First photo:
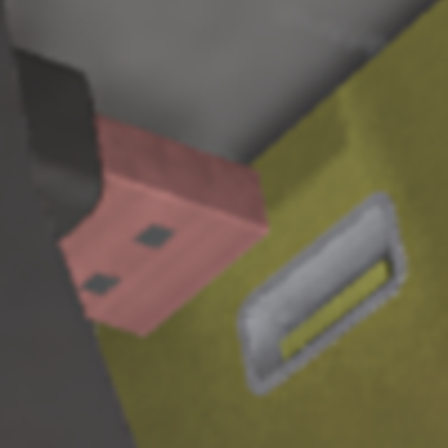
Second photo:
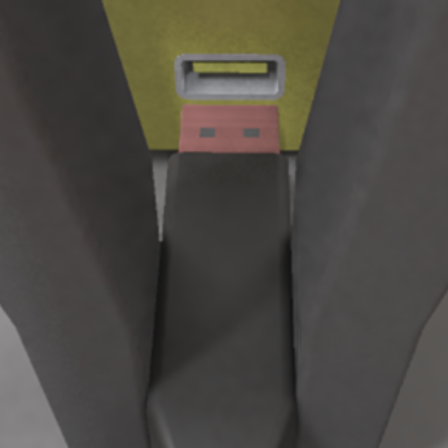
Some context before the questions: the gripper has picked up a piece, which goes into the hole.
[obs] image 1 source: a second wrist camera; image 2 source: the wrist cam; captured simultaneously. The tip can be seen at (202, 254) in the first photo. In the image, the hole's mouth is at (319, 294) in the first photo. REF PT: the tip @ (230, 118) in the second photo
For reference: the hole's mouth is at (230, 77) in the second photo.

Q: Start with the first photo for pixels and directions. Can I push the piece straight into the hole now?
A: Yes. It's lined up and straight, so push it straight in.
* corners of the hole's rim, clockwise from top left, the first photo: (245, 311), (380, 202), (397, 276), (259, 384)
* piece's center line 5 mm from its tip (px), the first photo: (132, 231)
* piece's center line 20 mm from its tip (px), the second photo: (227, 228)
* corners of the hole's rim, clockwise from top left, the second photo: (180, 59), (278, 60), (277, 94), (182, 93)
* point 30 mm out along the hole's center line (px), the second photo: (226, 237)
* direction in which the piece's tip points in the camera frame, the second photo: [0.00, -0.79, 0.61]
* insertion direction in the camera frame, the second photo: [0.00, -0.79, 0.61]
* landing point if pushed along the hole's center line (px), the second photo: (231, 78)
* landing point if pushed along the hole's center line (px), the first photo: (316, 292)
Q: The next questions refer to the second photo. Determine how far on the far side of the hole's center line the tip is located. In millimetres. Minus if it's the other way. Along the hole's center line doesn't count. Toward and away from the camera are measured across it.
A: 0
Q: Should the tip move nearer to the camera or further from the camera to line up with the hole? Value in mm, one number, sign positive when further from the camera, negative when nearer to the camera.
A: 0
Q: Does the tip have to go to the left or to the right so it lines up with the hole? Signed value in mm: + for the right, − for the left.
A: 0
